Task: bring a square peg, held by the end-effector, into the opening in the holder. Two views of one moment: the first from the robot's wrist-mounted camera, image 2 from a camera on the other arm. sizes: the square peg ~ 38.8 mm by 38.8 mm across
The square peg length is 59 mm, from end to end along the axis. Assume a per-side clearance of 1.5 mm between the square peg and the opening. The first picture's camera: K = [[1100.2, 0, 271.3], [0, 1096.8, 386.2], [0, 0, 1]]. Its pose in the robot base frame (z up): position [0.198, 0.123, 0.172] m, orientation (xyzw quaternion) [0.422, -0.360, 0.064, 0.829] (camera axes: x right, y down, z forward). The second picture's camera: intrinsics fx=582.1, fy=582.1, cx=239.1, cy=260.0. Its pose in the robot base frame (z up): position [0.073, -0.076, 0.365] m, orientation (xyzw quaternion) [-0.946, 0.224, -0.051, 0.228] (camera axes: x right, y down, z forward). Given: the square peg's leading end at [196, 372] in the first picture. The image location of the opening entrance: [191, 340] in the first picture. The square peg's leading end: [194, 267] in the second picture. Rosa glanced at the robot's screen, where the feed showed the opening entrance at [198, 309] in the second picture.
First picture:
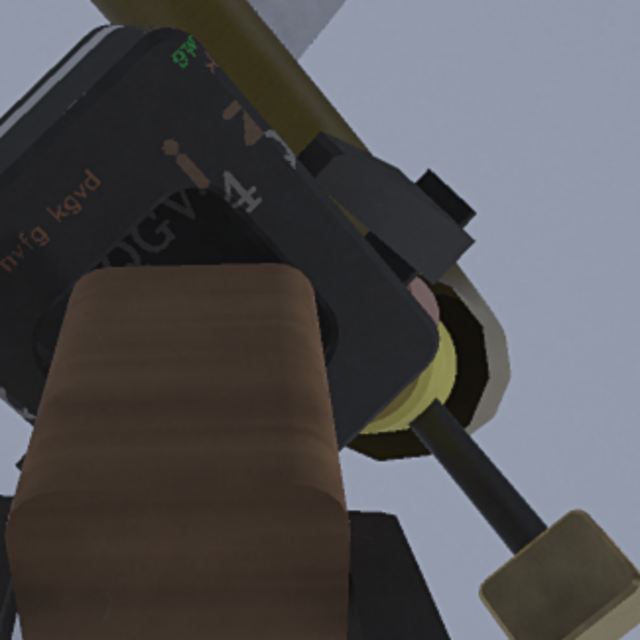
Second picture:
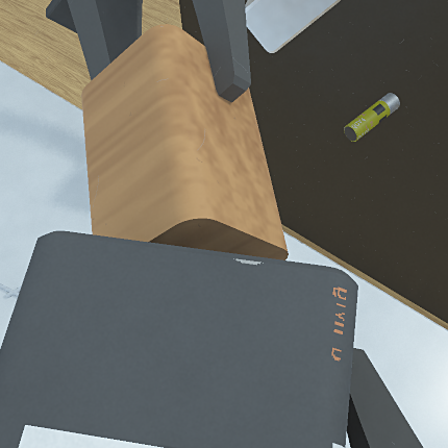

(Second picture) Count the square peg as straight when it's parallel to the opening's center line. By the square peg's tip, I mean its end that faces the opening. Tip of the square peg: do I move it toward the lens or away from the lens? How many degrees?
Away from the lens, 4°
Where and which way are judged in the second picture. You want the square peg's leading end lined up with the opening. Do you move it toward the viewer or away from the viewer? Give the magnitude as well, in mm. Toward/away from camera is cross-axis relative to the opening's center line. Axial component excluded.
0 mm
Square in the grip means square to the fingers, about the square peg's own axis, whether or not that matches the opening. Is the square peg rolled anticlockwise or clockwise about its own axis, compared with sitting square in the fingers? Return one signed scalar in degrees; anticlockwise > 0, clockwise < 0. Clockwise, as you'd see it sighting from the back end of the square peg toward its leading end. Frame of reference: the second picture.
5
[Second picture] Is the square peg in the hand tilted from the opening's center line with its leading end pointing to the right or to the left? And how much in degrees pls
19° right
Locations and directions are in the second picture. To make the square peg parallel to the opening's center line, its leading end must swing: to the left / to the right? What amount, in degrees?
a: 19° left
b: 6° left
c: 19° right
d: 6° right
a
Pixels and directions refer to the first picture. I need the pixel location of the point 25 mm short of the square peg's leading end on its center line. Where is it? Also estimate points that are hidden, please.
[192, 458]
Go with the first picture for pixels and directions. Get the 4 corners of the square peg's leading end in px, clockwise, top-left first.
[65, 268], [315, 262], [313, 466], [89, 472]
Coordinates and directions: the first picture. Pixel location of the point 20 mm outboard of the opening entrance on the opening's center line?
[220, 374]
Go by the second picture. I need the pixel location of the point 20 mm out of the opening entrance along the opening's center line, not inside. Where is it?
[212, 238]
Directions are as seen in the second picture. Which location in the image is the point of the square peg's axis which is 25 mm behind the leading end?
[181, 186]
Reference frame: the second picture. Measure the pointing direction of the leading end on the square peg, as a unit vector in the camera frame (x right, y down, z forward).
[0.17, 0.89, -0.43]
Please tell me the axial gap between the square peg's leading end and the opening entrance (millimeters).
11
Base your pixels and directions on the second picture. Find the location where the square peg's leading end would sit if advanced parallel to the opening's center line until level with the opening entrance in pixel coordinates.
[186, 306]
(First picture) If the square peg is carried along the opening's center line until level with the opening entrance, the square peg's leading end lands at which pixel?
[182, 354]
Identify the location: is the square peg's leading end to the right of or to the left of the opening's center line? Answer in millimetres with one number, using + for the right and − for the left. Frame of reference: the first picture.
-2
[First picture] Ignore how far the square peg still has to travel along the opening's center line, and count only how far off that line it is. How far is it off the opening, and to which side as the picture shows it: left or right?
2 mm to the left
